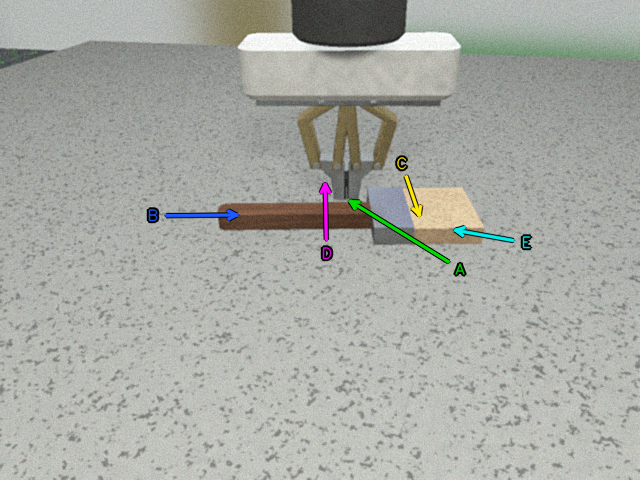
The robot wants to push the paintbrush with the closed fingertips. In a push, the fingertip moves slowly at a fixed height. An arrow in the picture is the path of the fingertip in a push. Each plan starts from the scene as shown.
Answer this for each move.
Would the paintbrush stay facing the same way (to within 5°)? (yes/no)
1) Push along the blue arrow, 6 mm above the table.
yes
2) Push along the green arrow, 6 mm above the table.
yes
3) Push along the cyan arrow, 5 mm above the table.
yes
